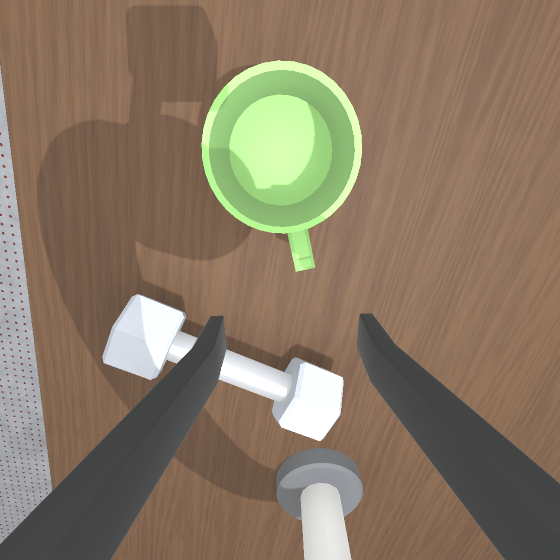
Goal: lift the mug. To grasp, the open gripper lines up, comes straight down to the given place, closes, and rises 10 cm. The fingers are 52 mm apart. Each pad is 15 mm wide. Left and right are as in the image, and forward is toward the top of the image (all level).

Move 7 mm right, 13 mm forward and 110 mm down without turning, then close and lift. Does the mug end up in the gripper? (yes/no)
yes

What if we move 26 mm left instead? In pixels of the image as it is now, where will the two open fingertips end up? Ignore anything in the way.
[159, 333] and [292, 331]
